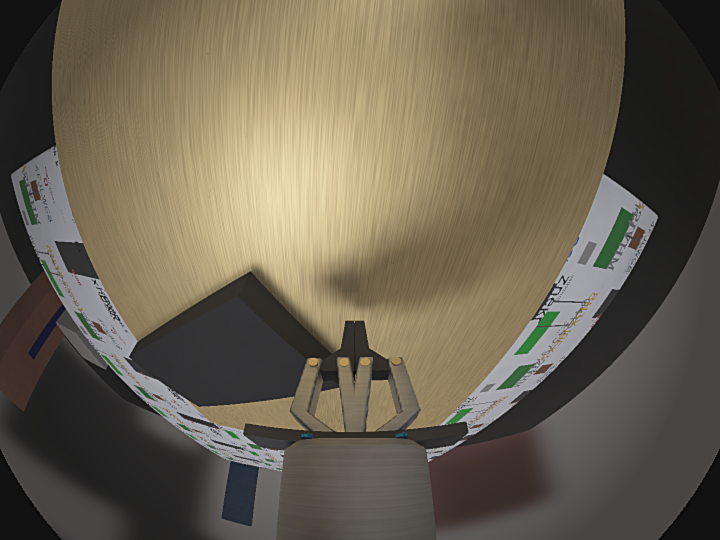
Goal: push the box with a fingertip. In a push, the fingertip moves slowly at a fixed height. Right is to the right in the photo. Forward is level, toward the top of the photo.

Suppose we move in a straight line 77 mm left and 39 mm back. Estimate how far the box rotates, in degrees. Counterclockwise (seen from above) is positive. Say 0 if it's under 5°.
0

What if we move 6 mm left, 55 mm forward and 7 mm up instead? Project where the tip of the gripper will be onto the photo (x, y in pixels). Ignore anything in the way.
[338, 253]
